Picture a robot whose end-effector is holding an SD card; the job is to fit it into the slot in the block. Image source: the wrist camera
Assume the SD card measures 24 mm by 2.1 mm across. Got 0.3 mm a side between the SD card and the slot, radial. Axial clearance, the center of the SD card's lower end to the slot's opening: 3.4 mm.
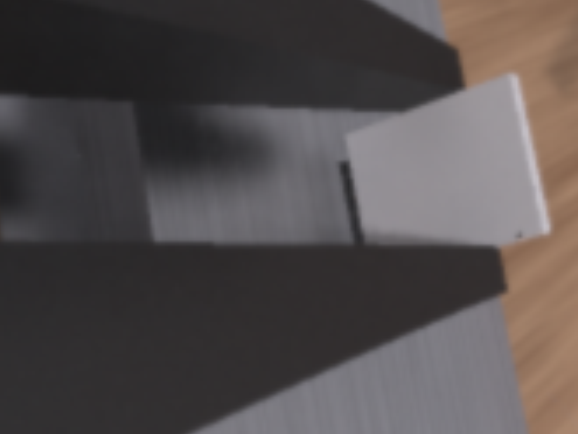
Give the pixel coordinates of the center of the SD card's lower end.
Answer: (361, 207)
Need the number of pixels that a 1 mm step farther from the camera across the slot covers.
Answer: 4.2
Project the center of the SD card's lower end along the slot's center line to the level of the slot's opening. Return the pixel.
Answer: (346, 212)
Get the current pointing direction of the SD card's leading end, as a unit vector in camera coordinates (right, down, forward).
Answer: [-0.81, 0.25, 0.54]
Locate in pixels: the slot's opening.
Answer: (358, 232)
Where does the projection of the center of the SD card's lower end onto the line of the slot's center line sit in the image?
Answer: (373, 227)
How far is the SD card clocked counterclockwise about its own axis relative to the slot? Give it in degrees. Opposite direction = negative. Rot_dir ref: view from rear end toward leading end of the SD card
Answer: 0
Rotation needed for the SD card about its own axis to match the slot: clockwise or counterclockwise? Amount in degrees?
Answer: 0 deg
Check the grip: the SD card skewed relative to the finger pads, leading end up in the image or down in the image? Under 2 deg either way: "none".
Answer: none
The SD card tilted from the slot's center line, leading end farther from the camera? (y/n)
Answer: no
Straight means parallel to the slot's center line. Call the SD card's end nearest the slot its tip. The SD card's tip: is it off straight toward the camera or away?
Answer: Toward, by 6°.
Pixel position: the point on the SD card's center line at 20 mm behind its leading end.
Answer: (463, 173)
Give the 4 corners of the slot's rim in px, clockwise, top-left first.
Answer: (339, 160), (350, 161), (378, 305), (367, 306)
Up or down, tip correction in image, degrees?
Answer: Down 2°
